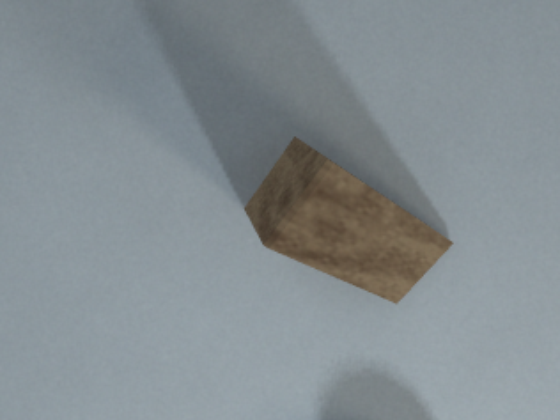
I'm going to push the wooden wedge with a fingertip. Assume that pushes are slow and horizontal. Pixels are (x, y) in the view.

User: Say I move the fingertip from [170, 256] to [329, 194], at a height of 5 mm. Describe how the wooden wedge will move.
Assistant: It slides, and turns clockwise by about 40° (seen from above).
